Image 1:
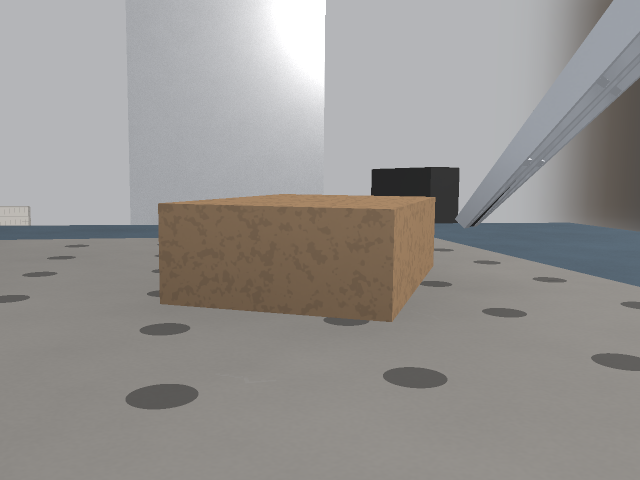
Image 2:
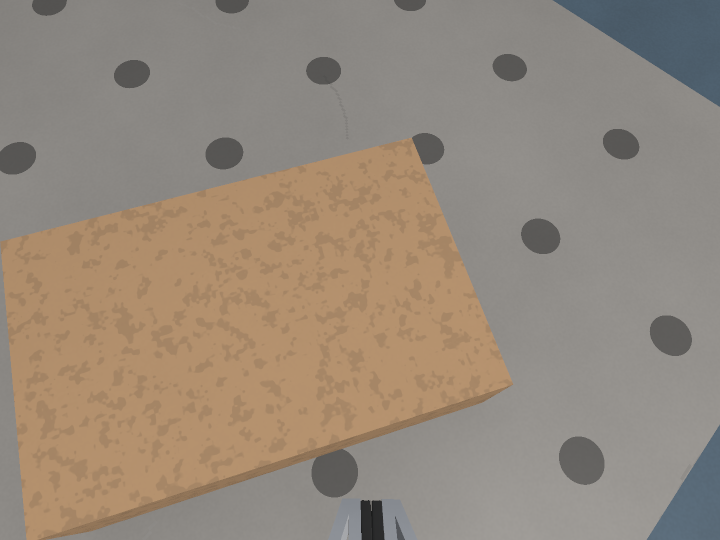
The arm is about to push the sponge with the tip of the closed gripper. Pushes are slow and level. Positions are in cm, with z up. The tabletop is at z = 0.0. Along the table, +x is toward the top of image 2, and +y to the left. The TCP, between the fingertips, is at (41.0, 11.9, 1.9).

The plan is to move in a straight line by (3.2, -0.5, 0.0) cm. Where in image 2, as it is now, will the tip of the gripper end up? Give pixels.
(394, 345)

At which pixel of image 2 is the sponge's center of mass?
(256, 327)

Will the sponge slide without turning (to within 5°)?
No
